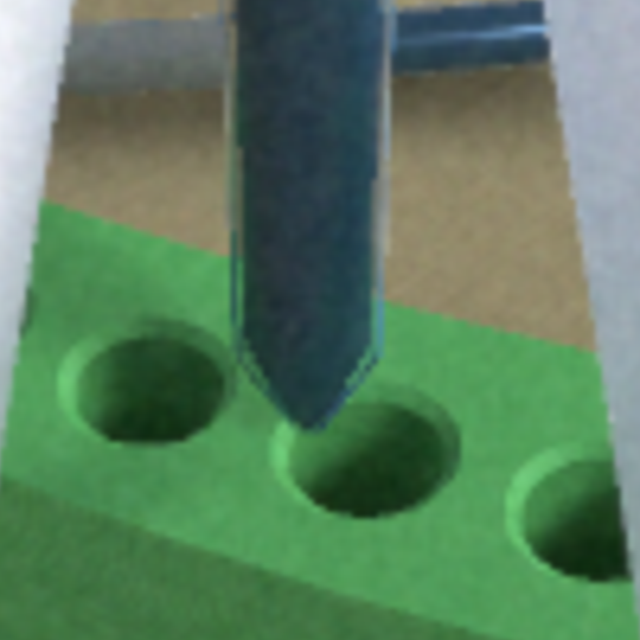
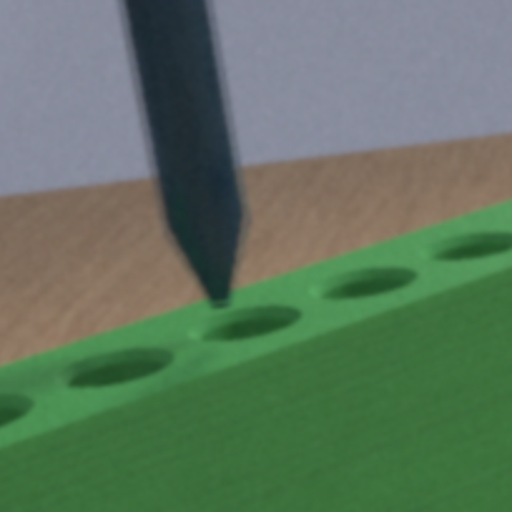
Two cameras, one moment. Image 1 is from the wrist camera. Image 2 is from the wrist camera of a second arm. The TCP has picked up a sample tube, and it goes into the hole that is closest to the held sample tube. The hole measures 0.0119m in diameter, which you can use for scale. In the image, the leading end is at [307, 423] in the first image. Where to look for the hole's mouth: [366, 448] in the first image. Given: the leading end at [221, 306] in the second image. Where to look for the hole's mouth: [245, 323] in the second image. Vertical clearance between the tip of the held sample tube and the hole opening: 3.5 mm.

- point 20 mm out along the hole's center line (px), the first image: [360, 276]
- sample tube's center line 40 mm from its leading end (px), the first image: [307, 16]
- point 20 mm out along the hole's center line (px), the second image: [215, 160]
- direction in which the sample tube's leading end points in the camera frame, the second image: [0.14, 0.92, 0.37]
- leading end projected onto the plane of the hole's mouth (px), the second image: [226, 334]
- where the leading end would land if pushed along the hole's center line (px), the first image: [309, 450]
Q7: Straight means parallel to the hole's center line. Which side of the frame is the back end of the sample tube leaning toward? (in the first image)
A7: Right
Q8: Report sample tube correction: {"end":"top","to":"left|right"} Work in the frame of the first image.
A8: {"end":"top","to":"left"}
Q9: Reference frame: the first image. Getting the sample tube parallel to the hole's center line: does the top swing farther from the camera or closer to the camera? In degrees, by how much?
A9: closer, 1 degree
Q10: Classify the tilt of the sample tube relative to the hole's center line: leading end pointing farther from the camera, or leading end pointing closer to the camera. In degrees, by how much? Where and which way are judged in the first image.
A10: closer, 1 degree
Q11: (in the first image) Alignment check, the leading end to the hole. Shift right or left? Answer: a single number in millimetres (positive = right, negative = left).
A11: 4.3
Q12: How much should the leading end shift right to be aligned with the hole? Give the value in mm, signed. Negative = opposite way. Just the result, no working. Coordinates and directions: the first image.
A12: 4.3
